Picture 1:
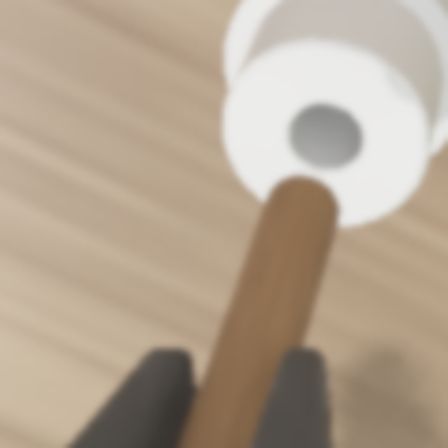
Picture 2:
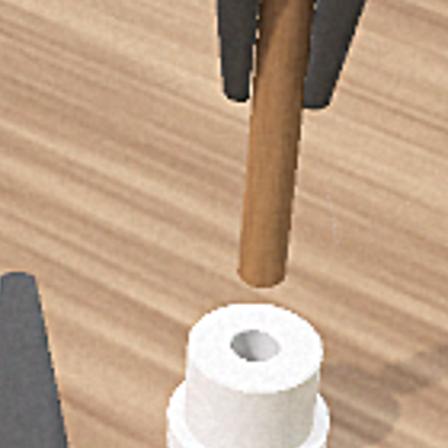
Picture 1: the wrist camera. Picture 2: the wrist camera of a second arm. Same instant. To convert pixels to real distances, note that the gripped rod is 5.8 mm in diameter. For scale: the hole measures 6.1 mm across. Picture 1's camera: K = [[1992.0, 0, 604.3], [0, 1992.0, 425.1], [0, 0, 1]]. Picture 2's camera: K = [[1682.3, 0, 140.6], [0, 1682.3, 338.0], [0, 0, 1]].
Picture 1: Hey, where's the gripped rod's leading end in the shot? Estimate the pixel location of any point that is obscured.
[304, 203]
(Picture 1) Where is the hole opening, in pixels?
[326, 138]
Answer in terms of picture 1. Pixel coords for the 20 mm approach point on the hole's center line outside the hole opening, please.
[286, 265]
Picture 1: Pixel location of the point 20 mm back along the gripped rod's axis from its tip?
[259, 345]
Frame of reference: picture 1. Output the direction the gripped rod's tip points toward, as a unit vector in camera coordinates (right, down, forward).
[0.03, -0.58, 0.82]
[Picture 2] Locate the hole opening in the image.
[255, 344]
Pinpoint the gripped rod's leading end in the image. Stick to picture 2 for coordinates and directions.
[261, 276]
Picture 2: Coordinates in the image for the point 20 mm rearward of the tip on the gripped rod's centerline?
[274, 137]
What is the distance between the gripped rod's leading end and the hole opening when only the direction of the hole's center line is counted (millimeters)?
10.8
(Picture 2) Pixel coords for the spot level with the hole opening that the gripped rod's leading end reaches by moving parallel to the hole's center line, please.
[254, 344]
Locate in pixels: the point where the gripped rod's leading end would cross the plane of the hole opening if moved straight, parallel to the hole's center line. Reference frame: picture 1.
[324, 138]
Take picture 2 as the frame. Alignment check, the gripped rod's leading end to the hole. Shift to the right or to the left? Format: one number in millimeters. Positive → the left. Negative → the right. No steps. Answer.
-0.1
